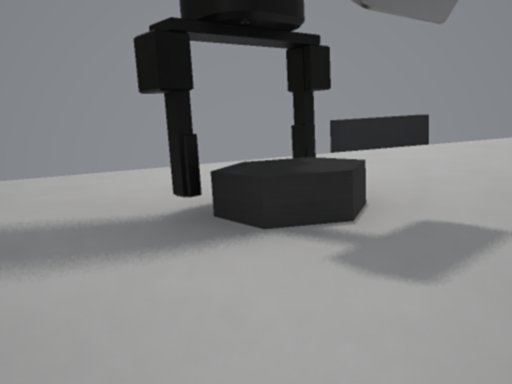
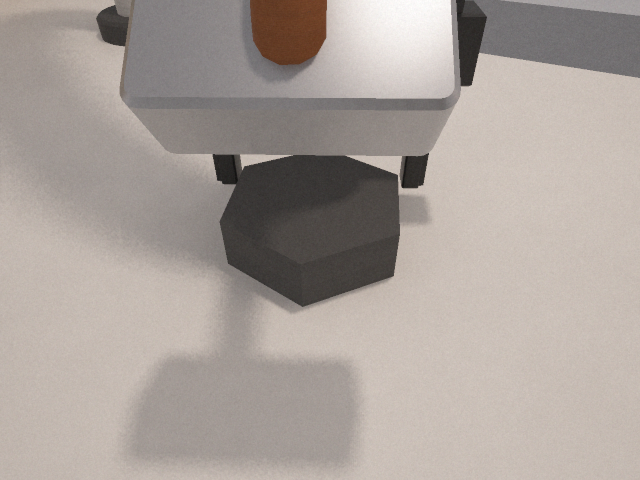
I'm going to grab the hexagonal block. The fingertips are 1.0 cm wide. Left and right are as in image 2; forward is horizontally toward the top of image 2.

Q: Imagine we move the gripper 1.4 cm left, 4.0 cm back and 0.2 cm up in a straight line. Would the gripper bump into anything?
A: Yes
